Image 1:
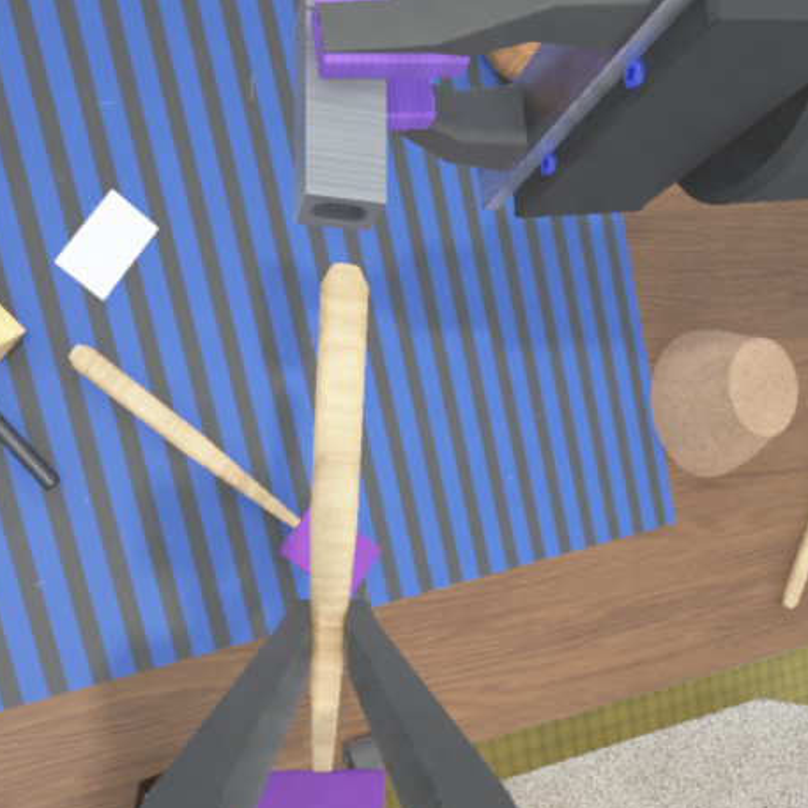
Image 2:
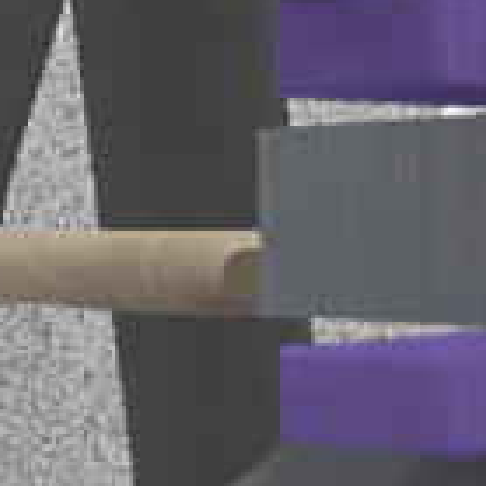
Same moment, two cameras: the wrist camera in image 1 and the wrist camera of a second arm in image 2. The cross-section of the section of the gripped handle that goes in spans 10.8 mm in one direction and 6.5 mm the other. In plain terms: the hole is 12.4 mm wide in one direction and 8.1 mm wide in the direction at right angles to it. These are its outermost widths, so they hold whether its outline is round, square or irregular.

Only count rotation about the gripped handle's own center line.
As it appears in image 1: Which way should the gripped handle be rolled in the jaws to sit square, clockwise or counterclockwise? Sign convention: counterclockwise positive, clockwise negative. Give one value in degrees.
13
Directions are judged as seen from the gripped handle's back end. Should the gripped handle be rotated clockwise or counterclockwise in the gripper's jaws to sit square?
Counterclockwise
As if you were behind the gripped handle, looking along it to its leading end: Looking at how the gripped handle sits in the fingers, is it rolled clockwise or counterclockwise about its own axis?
Clockwise
